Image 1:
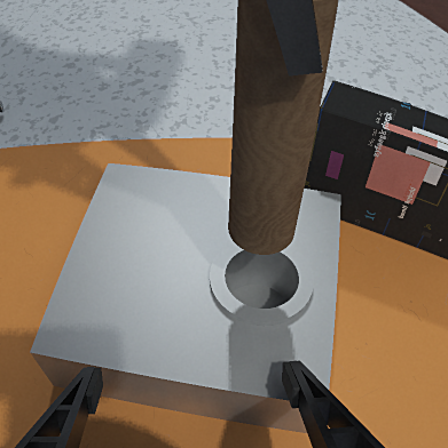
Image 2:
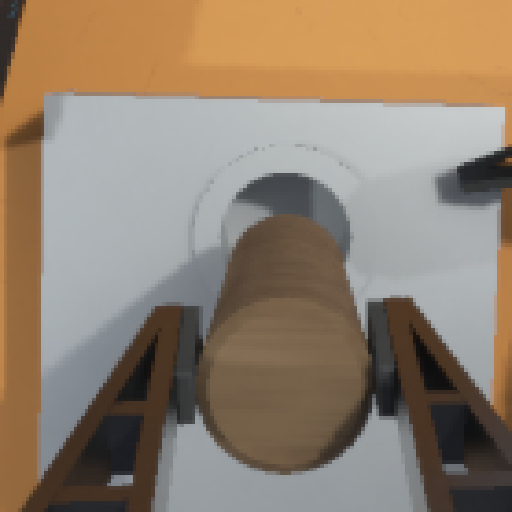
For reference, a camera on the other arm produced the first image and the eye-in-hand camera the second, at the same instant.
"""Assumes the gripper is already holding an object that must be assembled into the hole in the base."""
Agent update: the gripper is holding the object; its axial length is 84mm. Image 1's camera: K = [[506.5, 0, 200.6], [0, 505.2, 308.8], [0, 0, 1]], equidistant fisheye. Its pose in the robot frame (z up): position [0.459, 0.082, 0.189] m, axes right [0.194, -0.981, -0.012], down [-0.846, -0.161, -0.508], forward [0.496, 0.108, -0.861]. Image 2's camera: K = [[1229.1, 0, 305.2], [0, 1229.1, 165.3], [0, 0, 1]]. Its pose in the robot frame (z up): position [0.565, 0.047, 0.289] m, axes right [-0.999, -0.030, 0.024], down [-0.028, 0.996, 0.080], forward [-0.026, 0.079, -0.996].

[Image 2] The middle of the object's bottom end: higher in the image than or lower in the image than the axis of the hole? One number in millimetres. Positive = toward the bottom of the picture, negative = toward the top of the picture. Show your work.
Tip at (286, 269), hole at (285, 237)
Gap along the axis ≈ 24.8 mm
Pushed straight in, it lands at (285, 249)
Its miss has a component of 12.2 px toward the bottom of the picture
Scale that way ≈ 4.86 px/mm
Offset = 12.2 / 4.86 = 2.5 mm
So: 2.5
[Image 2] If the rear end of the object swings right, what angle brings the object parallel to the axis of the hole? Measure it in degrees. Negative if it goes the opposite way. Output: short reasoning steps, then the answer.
Tip at (286, 269)
50 mm back along its center line: (285, 327)
If it were straight, that would be at (289, 327)
The difference has a component of 3.2 px left
At about 6.98 px/mm, that's 3.2 / 6.98 = 0.5 mm
Its rear end leans asin(0.5 / 50) = 1° that way, so its tip points right
So: 1
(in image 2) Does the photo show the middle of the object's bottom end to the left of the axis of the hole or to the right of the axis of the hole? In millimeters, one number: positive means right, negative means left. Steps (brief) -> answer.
Tip at (286, 269), hole at (285, 237)
Gap along the axis ≈ 24.8 mm
Pushed straight in, it lands at (285, 249)
Its miss has a component of 0.2 px left
Scale that way ≈ 4.9 px/mm
Offset = 0.2 / 4.9 = 0.0 mm
So: 0.0
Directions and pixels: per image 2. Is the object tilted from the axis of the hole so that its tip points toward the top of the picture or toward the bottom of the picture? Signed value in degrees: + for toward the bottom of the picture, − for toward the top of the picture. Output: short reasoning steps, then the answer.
Tip at (286, 269)
50 mm back along its center line: (285, 327)
If it were straight, that would be at (289, 327)
The difference has a component of 0.0 px toward the bottom of the picture
At about 6.88 px/mm, that's 0.0 / 6.88 = 0.0 mm
Its rear end leans asin(0.0 / 50) = 0° that way
So: 0
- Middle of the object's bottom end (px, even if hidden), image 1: (261, 231)
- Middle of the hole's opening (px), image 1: (262, 276)
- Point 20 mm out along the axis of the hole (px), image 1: (267, 242)
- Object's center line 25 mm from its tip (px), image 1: (268, 174)
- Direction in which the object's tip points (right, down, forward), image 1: [0.01, 0.52, 0.86]
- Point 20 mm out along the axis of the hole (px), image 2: (286, 252)
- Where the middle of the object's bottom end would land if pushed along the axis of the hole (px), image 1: (255, 275)
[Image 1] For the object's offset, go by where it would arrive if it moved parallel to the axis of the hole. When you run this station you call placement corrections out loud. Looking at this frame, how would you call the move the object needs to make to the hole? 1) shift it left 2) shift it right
2
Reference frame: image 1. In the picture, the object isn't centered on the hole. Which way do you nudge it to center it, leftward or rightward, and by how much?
Rightward, 2.5 mm
